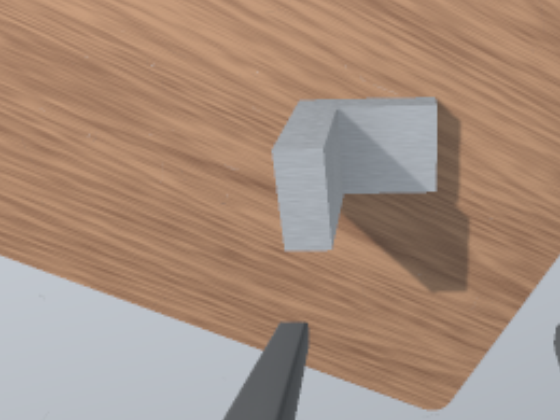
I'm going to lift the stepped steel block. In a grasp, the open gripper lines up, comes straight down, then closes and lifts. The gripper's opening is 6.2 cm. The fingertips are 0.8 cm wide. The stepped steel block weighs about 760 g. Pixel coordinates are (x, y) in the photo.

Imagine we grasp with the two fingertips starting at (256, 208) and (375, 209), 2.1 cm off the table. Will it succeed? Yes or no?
Yes
